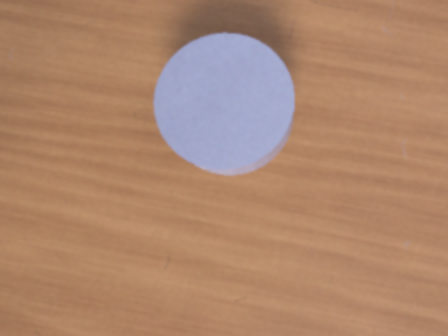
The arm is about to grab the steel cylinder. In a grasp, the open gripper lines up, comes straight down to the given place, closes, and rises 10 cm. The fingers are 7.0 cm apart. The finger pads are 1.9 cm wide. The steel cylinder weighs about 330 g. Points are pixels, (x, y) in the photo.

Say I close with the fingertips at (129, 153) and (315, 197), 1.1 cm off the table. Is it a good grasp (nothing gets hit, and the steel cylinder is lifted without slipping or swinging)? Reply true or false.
false
